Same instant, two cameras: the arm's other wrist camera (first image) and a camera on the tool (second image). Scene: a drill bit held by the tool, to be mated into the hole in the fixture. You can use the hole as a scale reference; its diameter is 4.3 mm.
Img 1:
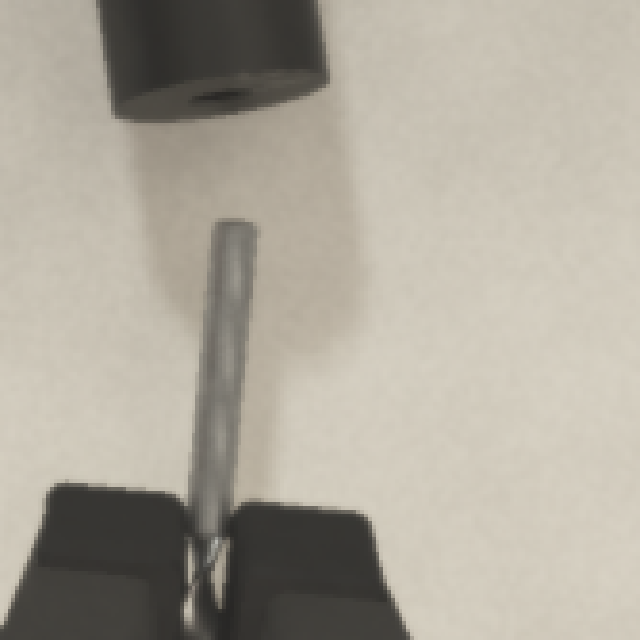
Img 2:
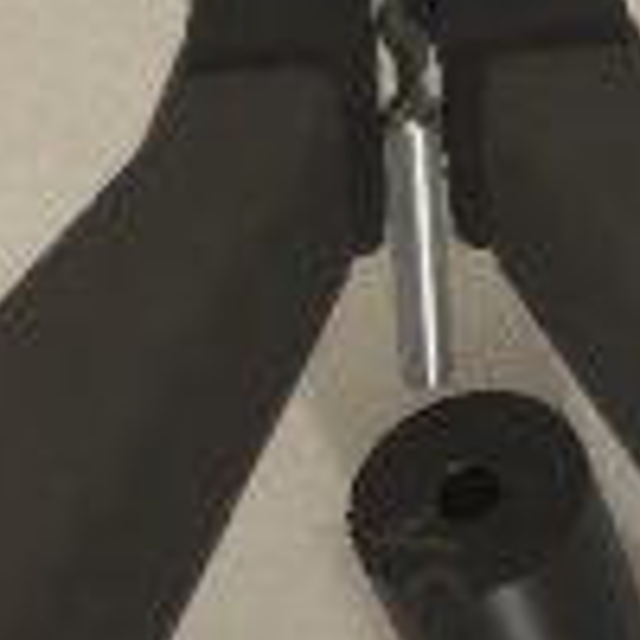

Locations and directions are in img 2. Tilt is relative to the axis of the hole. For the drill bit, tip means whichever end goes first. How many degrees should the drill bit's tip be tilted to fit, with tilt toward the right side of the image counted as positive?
13°
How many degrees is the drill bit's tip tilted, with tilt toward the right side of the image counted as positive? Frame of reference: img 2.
-13°
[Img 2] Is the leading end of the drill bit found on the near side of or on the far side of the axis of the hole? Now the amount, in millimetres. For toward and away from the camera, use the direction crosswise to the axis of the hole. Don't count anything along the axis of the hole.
Far side, 2.3 mm
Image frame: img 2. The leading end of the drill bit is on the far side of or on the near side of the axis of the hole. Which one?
Far side
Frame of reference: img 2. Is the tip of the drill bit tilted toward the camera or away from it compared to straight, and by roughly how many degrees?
Away from the camera, 4°
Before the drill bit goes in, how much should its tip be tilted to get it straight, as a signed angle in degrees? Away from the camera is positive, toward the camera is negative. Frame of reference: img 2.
-4°
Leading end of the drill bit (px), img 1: (235, 223)
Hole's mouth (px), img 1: (220, 97)
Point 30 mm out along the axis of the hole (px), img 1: (279, 499)
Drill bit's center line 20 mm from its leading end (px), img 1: (210, 489)
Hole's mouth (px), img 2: (466, 491)
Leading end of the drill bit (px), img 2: (426, 373)
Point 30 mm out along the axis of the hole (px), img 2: (330, 178)
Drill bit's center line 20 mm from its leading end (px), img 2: (412, 150)
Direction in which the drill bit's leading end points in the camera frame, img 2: [0.04, 0.79, 0.61]
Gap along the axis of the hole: 9.1 mm
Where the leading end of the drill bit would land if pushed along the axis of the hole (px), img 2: (464, 461)
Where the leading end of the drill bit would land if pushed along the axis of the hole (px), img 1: (218, 103)
